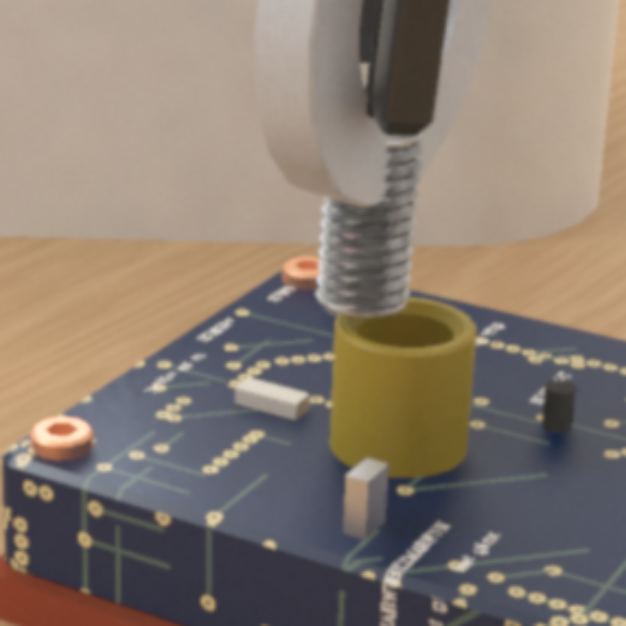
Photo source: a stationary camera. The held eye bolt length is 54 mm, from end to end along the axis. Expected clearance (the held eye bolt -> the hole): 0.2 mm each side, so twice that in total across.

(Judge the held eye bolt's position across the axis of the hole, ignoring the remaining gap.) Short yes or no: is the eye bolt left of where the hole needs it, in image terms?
Yes
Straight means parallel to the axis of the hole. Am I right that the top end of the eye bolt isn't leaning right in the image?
No
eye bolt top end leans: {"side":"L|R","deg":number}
{"side":"R","deg":2}
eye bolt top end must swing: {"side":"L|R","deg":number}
{"side":"L","deg":2}
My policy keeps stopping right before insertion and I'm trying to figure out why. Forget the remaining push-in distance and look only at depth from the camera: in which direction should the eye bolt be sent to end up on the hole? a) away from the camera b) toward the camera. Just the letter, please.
b
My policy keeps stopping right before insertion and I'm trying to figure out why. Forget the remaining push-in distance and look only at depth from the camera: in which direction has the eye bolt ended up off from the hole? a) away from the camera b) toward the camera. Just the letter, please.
a
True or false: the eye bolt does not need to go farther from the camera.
True
